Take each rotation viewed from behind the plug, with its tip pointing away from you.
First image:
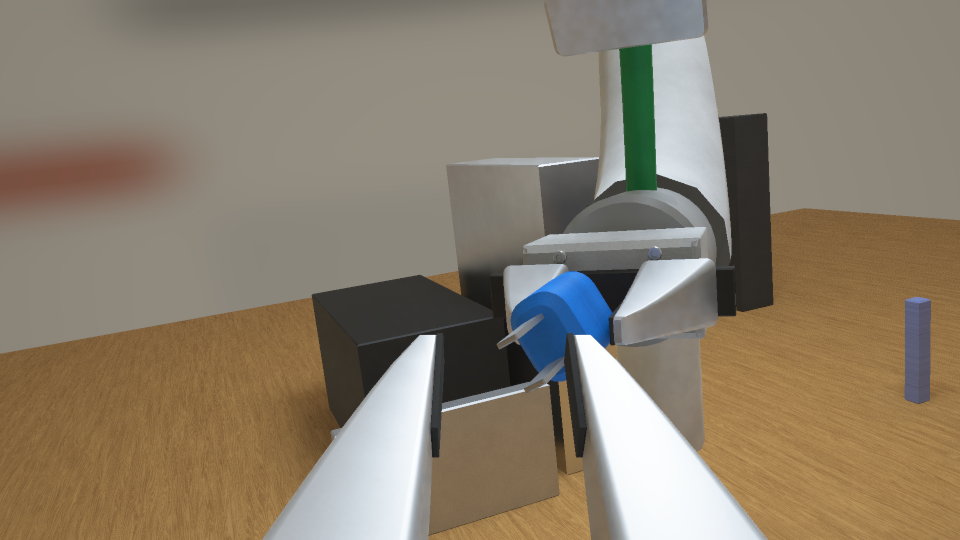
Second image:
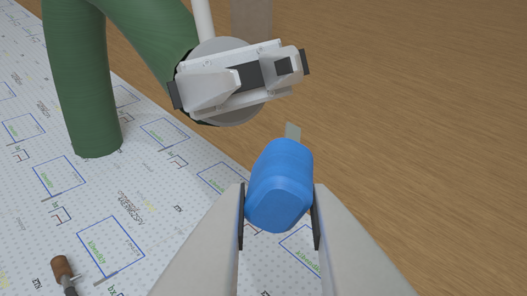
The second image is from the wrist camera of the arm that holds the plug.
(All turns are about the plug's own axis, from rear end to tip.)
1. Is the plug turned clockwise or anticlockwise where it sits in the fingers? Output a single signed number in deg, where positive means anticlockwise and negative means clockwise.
-28.3

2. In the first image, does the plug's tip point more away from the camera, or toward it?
toward

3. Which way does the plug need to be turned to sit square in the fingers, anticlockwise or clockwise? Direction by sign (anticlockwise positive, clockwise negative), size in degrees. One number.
+28.3
